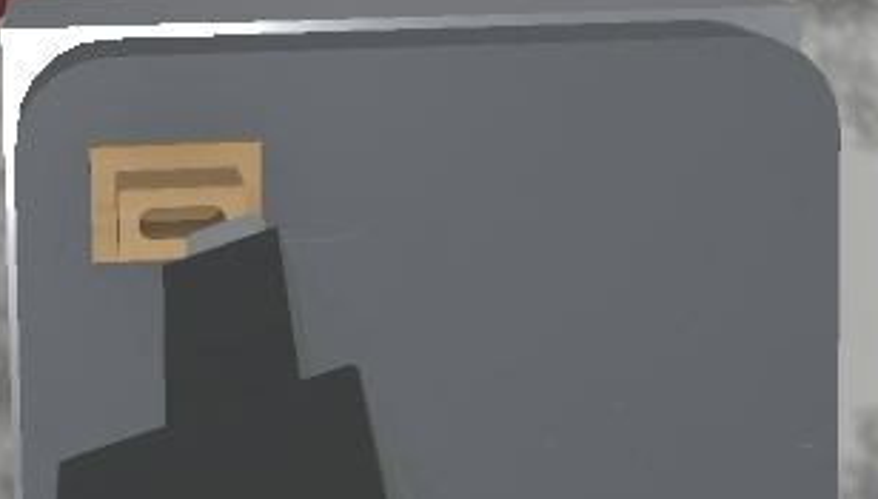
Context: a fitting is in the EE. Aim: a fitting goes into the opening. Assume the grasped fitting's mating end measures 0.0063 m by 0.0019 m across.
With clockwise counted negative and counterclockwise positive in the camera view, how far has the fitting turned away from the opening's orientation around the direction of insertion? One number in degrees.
+20°
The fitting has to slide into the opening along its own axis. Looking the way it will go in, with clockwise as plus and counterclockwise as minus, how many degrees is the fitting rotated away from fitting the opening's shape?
-20°
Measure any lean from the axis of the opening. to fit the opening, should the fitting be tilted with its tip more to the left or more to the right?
left
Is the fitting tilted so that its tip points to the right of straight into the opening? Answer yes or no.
yes
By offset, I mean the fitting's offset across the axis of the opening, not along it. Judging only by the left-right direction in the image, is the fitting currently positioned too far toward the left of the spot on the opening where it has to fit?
No
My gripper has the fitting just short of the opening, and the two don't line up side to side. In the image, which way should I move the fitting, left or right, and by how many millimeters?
Left, 2.9 mm
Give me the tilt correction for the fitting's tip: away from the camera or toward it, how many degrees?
Away from the camera, 12°
